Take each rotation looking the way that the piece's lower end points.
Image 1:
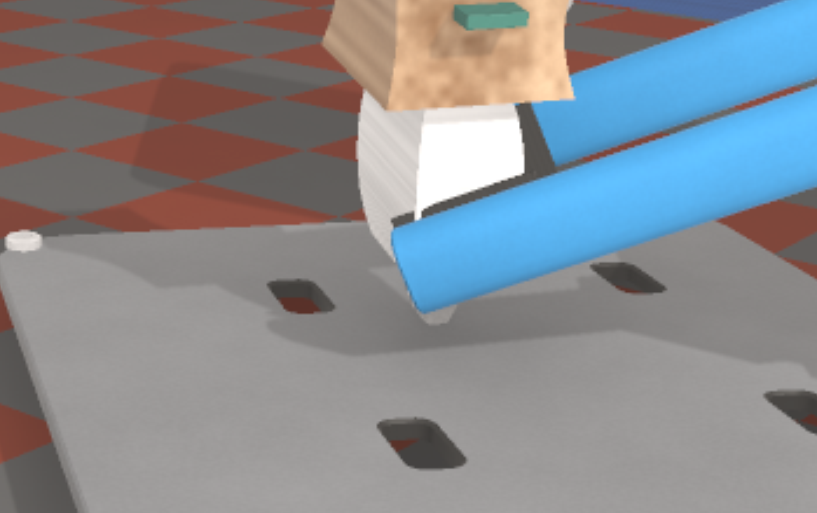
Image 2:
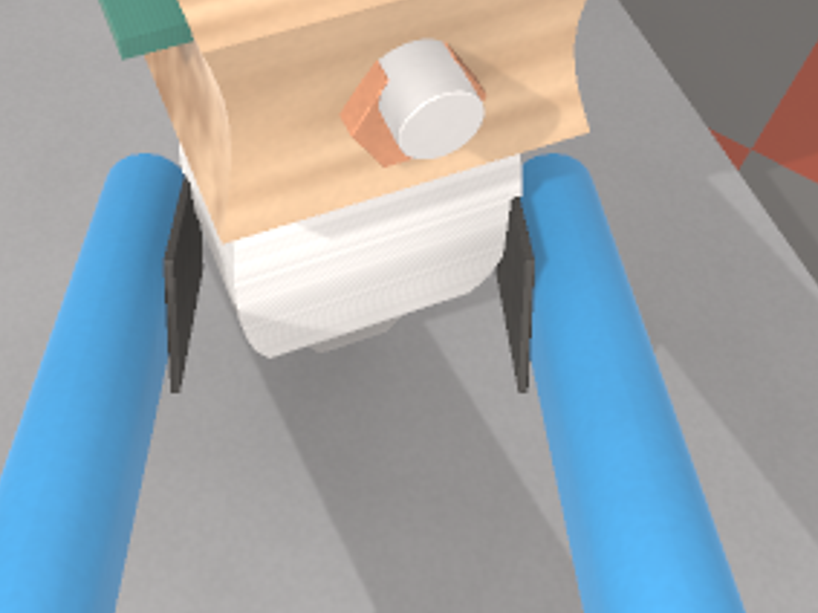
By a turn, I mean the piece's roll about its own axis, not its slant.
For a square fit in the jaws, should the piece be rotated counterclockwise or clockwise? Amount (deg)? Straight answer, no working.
21.4 deg clockwise
